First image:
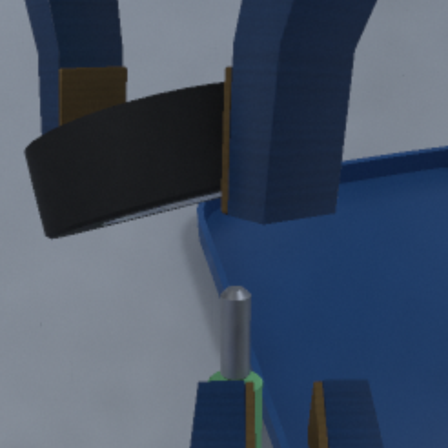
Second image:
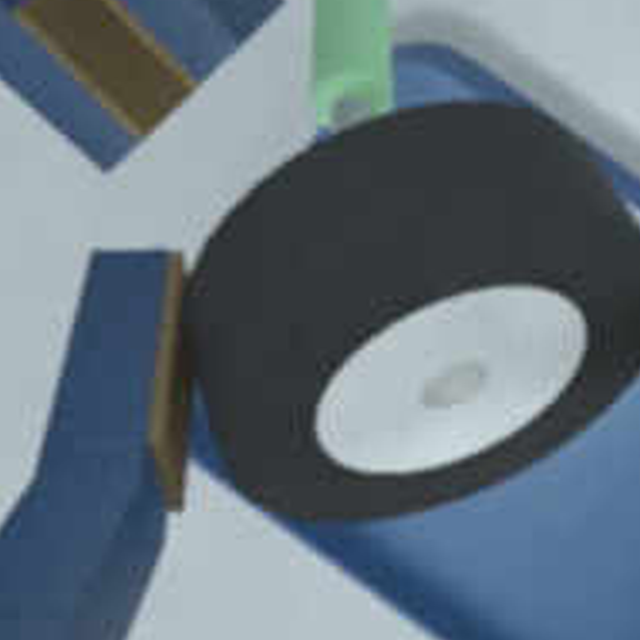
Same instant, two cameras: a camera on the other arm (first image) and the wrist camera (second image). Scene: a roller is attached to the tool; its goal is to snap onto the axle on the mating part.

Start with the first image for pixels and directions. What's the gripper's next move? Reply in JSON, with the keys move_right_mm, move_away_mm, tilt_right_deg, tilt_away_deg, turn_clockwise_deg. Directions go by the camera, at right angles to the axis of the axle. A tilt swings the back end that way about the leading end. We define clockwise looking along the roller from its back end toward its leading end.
{"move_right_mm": 11.8, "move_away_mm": 2.4, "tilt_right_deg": 13, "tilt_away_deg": -13, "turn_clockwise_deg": 0}
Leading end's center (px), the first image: (177, 205)
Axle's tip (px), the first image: (235, 288)
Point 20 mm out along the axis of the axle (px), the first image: (236, 194)
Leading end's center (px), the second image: (398, 270)
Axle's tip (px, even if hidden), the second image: (352, 213)
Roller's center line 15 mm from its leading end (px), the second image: (444, 366)
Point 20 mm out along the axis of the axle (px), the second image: (352, 332)
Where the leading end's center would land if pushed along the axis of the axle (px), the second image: (394, 159)
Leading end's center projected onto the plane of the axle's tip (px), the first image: (179, 292)
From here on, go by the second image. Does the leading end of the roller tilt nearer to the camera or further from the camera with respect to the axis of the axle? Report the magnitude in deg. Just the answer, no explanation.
Further, 2 degrees
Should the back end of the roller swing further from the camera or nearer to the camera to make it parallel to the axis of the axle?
Further
